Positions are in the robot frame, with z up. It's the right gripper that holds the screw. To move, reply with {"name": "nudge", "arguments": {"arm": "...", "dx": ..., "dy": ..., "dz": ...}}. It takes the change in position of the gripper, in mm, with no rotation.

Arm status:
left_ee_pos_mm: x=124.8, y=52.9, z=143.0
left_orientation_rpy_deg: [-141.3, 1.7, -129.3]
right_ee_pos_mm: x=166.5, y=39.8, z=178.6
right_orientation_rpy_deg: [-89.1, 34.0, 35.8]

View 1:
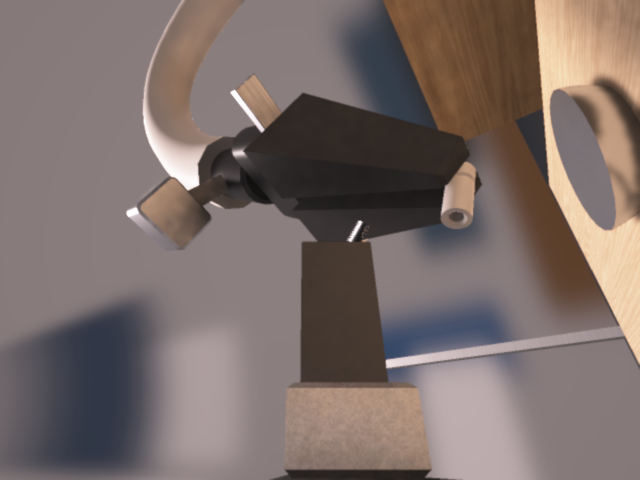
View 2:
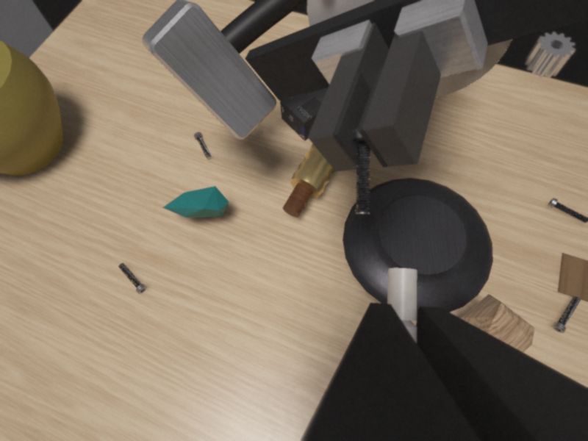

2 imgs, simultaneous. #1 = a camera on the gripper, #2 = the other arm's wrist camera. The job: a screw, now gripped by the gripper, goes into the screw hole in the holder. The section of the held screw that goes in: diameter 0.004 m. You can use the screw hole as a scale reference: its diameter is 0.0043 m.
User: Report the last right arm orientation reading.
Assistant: [-89.1, 34.0, 35.8]
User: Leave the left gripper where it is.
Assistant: {"name": "nudge", "arguments": {"arm": "left", "dx": 0.0, "dy": 0.0, "dz": 0.0}}
